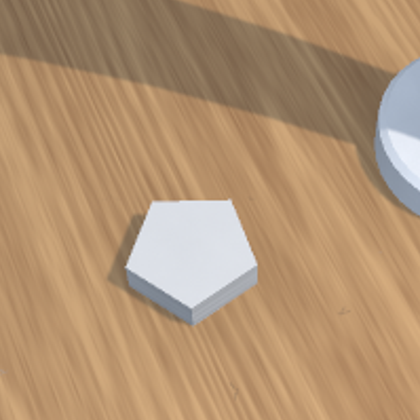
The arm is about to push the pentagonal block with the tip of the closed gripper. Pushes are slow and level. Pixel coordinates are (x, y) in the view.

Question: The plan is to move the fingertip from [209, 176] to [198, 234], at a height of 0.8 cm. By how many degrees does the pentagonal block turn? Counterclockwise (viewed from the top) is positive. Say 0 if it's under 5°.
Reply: 0
